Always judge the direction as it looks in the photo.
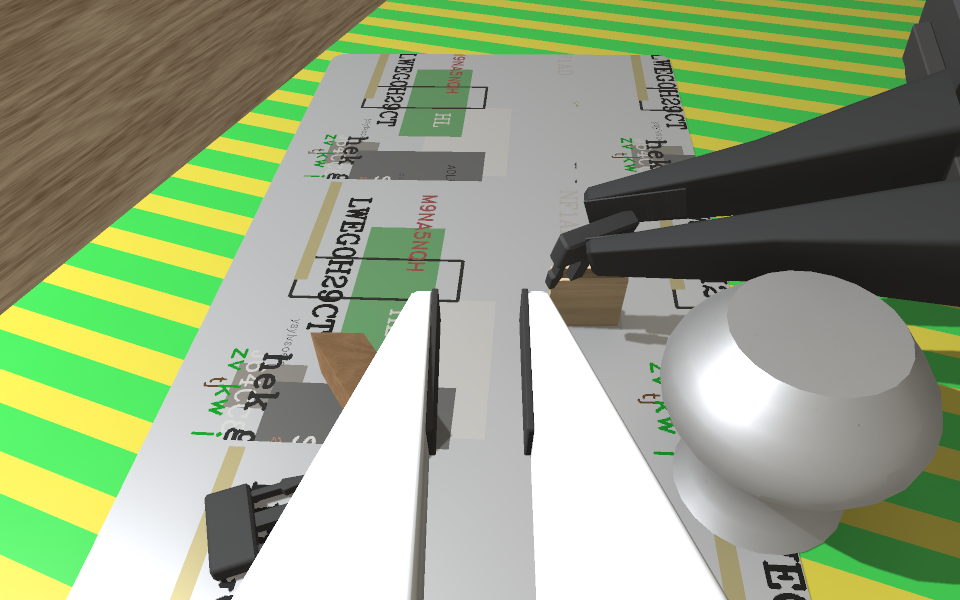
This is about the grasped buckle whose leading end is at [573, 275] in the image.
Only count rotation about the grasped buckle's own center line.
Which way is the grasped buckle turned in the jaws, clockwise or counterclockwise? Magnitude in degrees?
counterclockwise, 27.6°
